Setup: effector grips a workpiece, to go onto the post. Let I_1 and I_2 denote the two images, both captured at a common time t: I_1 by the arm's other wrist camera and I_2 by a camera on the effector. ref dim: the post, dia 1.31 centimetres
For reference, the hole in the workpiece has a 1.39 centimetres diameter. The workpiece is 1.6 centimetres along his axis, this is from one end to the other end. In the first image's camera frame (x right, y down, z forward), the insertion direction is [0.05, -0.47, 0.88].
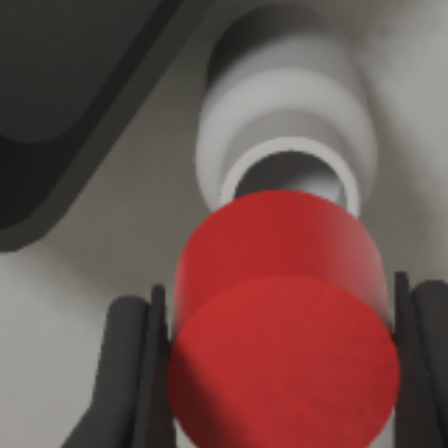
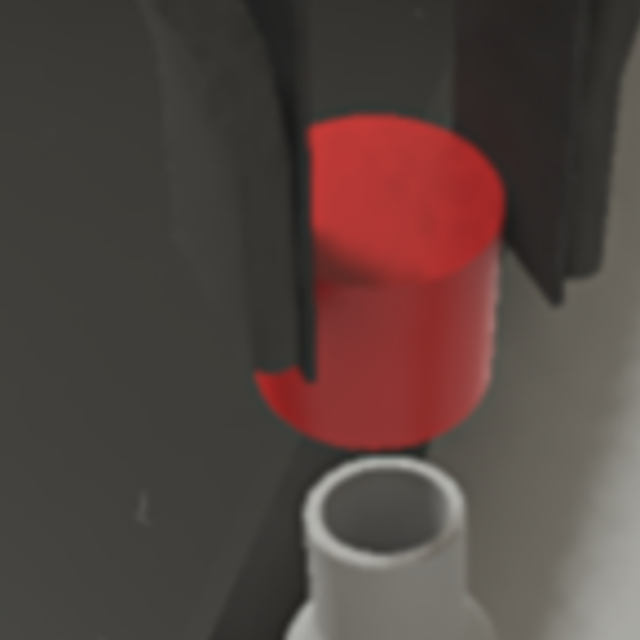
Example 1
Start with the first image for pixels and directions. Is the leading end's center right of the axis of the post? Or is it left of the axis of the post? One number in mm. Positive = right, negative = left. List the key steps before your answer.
Leading end at (279,287), post at (289,208)
Gap along the axis ≈ 17.2 mm
Pushed straight on, it lands at (276,228)
Its miss has a component of 13.9 px left
Scale that way ≈ 10.71 px/mm
Offset = 13.9 / 10.71 = 1.3 mm
Answer: -1.3
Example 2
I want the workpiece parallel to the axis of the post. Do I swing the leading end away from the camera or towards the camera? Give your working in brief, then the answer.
If it were straight, the workpiece would be seen about 18° from end-on
It's seen about 26° from end-on
Its back end leans 26 - 18 = 8° away from the camera, so its leading end points towards the camera
Answer: Away
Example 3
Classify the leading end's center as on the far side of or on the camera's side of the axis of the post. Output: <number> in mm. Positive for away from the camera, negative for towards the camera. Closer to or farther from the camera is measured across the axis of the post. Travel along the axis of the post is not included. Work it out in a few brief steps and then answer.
The first image: leading end at (279,287), post at (289,208)
The second image: leading end at (372,364), post at (385,509)
Let g be the gap along the axis, d the offset away from the first image's camera, and s the offset to the right in the first image
s ≈ -1.3 mm
In the first image it looks 6.5 mm out along the axis: 0.27 g + 0.96 d + 0.02 s = 6.5
In the second image it looks 11.0 mm out along the axis: 0.73 g - 0.63 d + 0.27 s = 11.0
Solving: g = 17.2 mm, d = 2.0 mm
Answer: 2.0
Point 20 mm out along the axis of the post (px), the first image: (294,275)
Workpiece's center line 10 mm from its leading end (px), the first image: (281,342)
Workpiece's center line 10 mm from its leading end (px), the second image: (374,267)
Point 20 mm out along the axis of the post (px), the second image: (376,316)
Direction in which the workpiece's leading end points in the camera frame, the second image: [-0.01, 0.62, 0.78]
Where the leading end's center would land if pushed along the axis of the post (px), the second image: (380,529)
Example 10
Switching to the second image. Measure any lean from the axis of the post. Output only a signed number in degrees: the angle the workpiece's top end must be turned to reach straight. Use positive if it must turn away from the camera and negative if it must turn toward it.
7
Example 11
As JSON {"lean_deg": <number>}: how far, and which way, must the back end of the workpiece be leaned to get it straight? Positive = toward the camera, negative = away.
{"lean_deg": -7}
